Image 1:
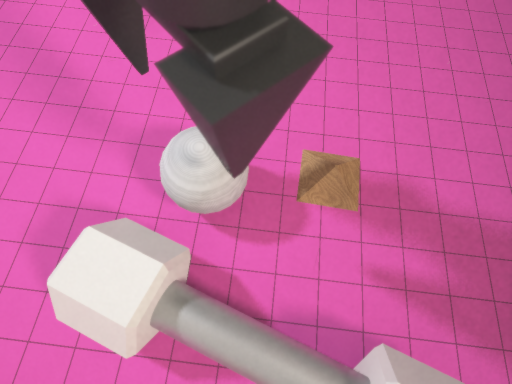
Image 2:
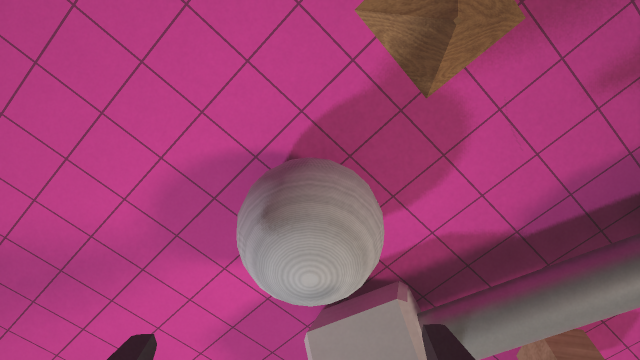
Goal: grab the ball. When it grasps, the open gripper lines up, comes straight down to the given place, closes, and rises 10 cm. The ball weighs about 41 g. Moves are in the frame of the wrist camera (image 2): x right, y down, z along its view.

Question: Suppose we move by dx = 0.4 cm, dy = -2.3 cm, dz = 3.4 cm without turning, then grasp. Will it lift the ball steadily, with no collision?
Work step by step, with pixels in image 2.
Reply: Open fingertips: (208, 233) and (410, 225)
Their height above the table: 3.0 cm
Way in: clear.
The fingers overlap it by 2.1 cm from their tips.
Width at the pads: 4.9 cm
Once gripped, the pads press on it about 15° from head-on.
Weight: about 41 g
Center of mass: (310, 230), 0.3 cm horizontally from the middle of where it's gripped
The pads can hold that.
Answer: Yes.

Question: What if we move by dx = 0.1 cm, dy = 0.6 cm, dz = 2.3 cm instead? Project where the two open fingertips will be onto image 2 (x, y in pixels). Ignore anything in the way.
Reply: (188, 331) and (407, 323)

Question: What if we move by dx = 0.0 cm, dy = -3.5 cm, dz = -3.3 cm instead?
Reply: (79, 214) and (469, 200)
